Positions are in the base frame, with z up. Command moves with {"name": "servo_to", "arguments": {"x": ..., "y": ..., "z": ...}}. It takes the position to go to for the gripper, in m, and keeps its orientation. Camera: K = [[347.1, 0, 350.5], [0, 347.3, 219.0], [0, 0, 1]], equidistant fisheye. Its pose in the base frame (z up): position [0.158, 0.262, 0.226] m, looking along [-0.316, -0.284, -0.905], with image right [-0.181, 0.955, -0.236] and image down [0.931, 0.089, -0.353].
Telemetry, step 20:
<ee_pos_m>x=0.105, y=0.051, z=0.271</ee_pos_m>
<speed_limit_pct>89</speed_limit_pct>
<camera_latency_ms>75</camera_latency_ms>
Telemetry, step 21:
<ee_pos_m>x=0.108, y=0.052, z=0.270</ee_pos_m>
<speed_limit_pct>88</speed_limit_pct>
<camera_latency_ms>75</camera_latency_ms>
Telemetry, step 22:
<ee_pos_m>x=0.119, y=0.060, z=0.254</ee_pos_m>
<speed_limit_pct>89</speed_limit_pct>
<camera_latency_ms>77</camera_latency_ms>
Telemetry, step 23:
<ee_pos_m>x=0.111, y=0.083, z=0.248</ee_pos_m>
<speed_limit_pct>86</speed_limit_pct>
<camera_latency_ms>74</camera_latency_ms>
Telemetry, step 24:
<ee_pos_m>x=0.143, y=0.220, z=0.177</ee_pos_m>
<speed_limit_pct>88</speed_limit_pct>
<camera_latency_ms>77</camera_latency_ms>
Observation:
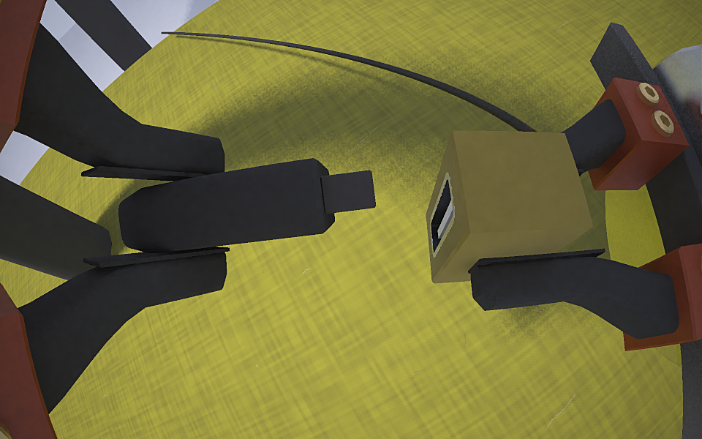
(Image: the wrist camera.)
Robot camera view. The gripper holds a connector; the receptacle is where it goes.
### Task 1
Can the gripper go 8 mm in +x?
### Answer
{"name": "servo_to", "arguments": {"x": 0.151, "y": 0.220, "z": 0.177}}
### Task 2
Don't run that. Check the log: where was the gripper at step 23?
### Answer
x=0.111, y=0.083, z=0.248
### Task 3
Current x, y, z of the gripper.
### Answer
x=0.143, y=0.220, z=0.177
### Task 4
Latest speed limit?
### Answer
88%
